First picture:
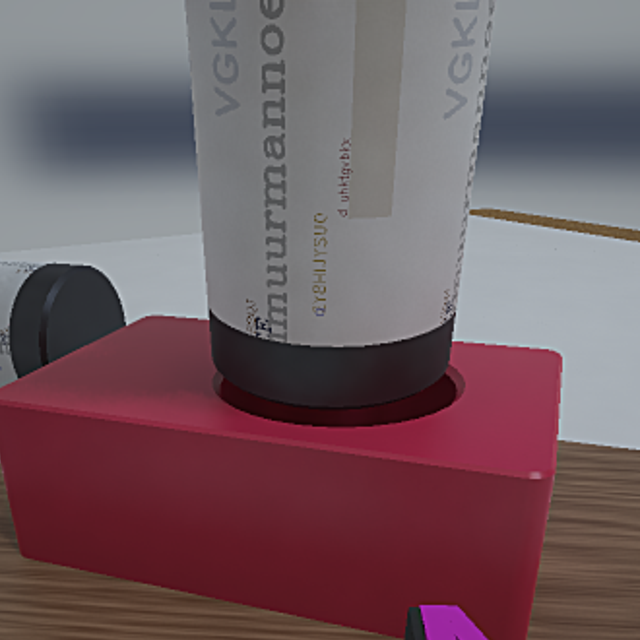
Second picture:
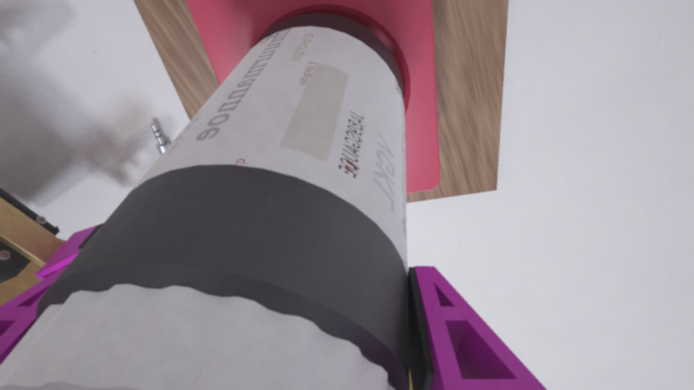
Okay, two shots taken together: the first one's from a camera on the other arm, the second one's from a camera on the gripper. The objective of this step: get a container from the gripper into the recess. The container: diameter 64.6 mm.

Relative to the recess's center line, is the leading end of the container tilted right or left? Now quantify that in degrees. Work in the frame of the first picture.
1° left
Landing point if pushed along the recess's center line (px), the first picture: (329, 377)
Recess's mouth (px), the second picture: (328, 94)
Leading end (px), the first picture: (329, 356)
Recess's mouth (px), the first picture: (337, 377)
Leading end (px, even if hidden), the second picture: (324, 96)
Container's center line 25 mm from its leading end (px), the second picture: (313, 127)
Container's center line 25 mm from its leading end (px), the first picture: (332, 266)
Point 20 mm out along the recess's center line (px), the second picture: (326, 114)
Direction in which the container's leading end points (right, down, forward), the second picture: [0.11, -0.64, 0.76]
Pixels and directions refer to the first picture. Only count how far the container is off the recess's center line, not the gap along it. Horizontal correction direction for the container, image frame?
right
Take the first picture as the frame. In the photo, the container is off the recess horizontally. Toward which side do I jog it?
The right side
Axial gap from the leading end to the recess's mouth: 6.3 mm
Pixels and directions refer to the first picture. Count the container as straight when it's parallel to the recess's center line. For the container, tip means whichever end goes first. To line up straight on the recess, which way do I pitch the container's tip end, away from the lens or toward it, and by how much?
Toward the lens, 7°
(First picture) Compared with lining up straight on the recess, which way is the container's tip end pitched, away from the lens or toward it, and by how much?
Away from the lens, 7°
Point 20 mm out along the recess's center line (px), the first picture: (338, 306)
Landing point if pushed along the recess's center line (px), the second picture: (325, 90)
